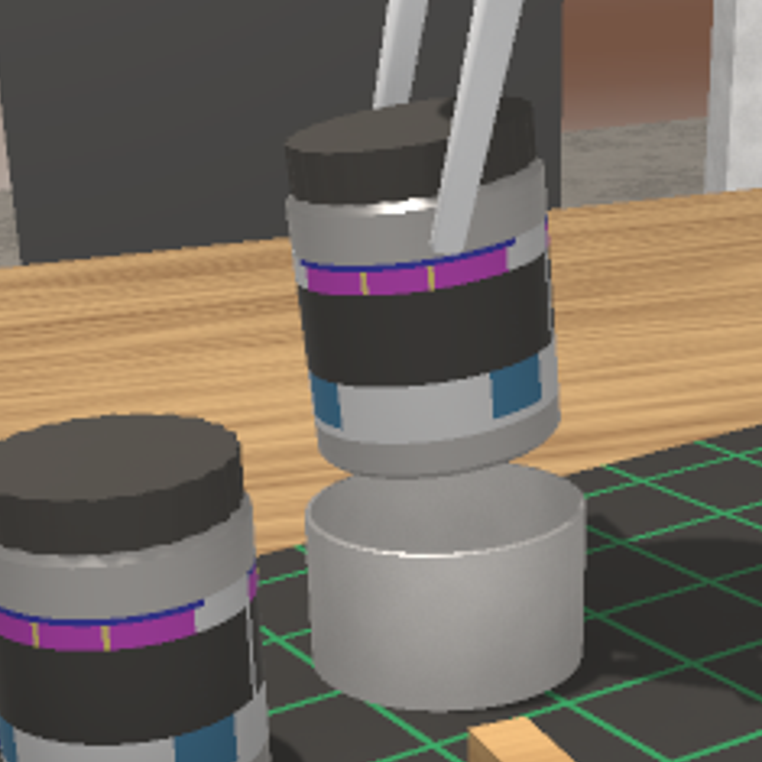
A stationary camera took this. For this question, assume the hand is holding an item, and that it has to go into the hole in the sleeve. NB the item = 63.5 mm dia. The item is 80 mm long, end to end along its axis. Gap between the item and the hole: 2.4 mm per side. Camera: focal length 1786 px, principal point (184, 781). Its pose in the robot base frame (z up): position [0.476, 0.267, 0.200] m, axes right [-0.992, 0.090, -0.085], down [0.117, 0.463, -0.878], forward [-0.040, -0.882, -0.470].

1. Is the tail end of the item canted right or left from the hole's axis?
Left
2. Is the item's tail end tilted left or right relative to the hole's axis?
Left
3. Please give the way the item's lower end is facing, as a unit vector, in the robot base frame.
[-0.08, 0.00, -1.00]
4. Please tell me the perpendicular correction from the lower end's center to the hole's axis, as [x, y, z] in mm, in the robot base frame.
[3.8, 22.1, 0.0]
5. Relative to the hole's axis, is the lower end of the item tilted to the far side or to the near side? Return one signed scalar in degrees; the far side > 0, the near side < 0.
1
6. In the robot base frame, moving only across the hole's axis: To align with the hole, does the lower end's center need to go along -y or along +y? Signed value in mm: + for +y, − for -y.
22.1
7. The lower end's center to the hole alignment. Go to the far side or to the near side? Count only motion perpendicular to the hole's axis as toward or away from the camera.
Near side
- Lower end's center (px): (438, 438)
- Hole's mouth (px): (443, 503)
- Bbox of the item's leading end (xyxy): [327, 400, 553, 479]
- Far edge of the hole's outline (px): (442, 461)
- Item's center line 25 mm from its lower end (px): (429, 345)
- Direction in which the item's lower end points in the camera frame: [0.16, 0.86, 0.48]
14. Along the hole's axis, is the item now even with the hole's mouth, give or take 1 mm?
No
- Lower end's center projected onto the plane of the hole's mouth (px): (439, 475)
